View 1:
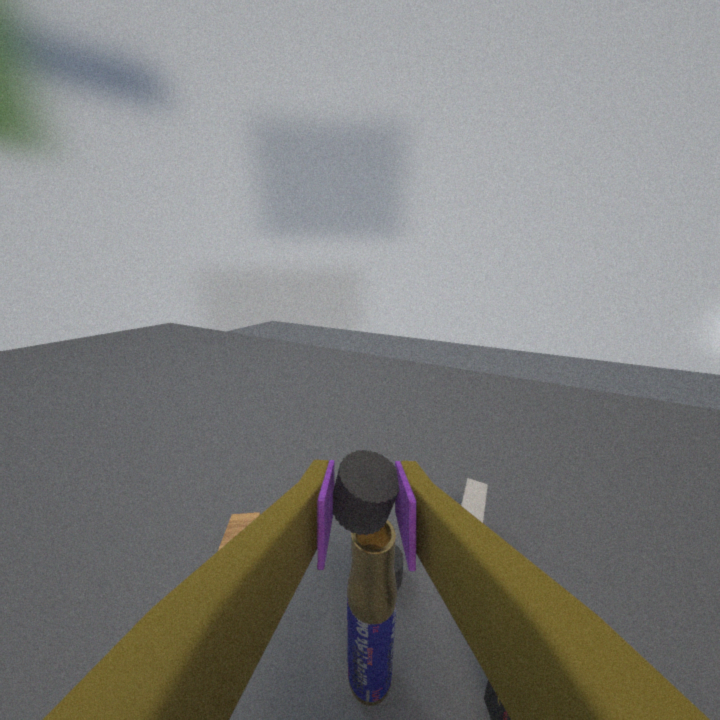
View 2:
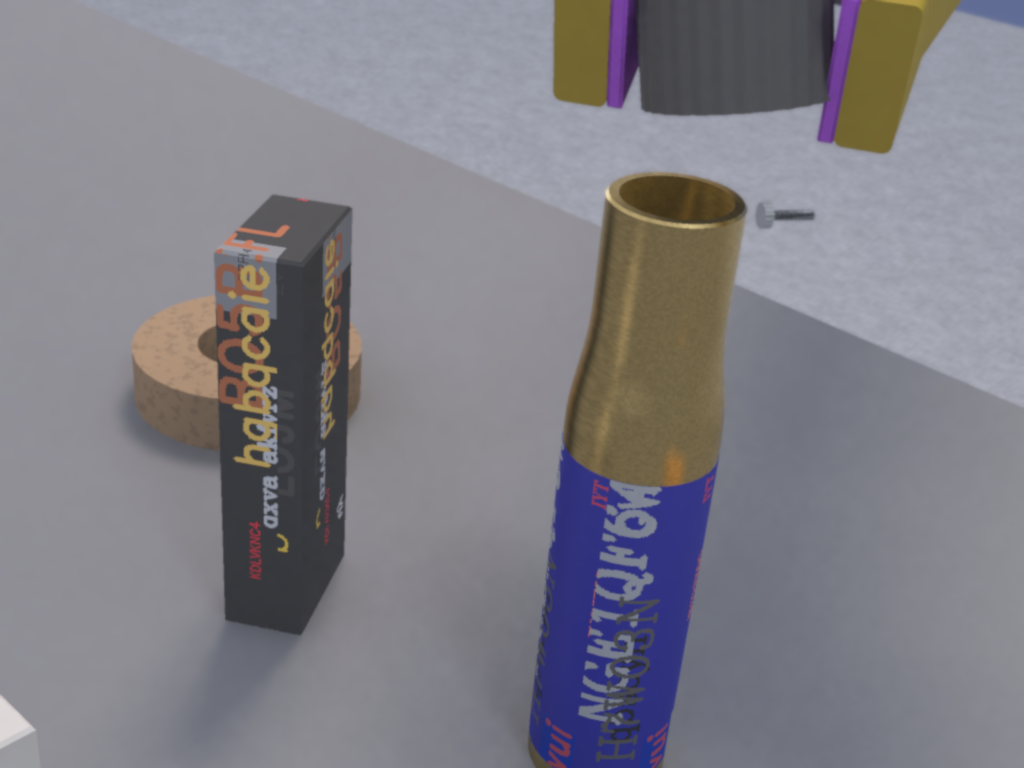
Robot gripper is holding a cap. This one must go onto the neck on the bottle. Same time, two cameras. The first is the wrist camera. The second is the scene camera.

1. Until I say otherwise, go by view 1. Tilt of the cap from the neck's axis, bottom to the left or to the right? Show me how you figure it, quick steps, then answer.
Bottom at (359,505)
20 mm back along its center line: (369,475)
If it were straight, that would be at (360,469)
The difference has a component of 9.9 px to the right
At about 2.33 px/mm, that's 9.9 / 2.33 = 4.2 mm
Its back end leans asin(4.2 / 20) = 12° that way, so its bottom points to the left
Answer: Left
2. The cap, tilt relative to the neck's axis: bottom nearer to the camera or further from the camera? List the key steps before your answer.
Bottom at (359,505)
20 mm back along its center line: (369,475)
If it were straight, that would be at (360,469)
The difference has a component of 4.7 px nearer to the camera
At about 1.6 px/mm, that's 4.7 / 1.6 = 2.9 mm
Its back end leans asin(2.9 / 20) = 8° that way, so its bottom points further from the camera
Answer: Further
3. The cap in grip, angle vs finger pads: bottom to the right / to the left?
Left
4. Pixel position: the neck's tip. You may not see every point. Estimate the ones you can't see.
(373,532)
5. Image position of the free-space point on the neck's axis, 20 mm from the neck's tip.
(374,498)
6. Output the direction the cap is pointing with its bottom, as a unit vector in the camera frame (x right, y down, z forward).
[-0.21, 0.87, 0.45]
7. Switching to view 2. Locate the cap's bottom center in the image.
(737,102)
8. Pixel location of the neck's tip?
(676,197)
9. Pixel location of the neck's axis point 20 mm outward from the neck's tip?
(696,64)
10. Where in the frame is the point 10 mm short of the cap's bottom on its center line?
(734,29)
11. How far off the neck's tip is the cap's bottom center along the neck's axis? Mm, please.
15.6 mm
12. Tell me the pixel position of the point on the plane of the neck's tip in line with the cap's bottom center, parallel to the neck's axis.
(720,205)
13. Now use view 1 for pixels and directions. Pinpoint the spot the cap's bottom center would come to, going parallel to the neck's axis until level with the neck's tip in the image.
(359,531)
